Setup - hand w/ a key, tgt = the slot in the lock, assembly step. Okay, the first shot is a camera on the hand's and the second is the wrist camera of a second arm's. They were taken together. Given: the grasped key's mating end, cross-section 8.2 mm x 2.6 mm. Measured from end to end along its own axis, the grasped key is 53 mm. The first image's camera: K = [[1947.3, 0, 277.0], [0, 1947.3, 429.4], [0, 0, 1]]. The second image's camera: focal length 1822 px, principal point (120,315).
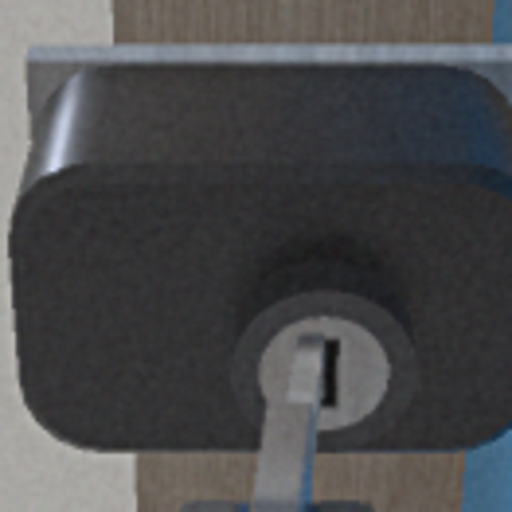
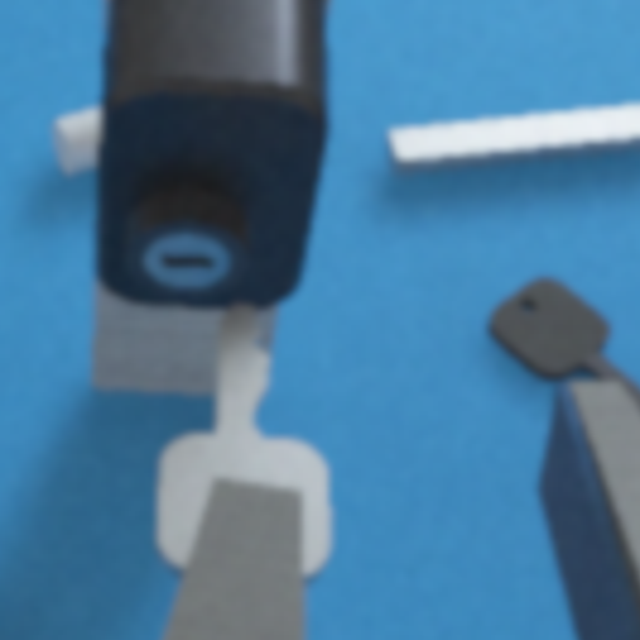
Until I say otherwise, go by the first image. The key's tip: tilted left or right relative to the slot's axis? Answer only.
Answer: right
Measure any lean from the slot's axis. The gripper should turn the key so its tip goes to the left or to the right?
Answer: So the tip goes to the left.
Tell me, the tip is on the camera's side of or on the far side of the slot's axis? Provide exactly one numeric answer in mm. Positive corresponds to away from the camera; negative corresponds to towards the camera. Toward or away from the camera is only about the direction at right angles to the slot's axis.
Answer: -9.6
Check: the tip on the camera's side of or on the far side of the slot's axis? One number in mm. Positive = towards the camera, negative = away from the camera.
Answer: 9.6
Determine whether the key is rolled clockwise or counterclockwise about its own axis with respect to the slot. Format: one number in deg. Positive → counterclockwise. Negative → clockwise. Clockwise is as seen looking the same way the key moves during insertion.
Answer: 0
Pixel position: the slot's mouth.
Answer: (323,374)
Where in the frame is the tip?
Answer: (311,345)
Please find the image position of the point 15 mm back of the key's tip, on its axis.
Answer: (301,421)
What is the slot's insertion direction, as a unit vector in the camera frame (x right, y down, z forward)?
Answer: [0.00, -0.52, 0.85]
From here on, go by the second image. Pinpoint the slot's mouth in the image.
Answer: (187,261)
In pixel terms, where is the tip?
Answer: (244,309)
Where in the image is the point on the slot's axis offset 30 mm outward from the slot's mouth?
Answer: (182,408)
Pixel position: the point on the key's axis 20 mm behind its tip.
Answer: (243,405)
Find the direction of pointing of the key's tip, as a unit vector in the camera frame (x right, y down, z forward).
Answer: [0.05, -0.75, 0.66]
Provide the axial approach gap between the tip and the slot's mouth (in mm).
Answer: 10.8
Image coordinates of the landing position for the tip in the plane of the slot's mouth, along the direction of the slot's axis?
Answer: (244,258)
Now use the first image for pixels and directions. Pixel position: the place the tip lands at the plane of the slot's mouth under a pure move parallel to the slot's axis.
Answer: (310,296)
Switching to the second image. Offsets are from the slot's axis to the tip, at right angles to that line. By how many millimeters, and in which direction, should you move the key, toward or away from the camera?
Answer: 1.0 mm away from the camera
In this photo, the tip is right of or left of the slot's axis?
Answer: right
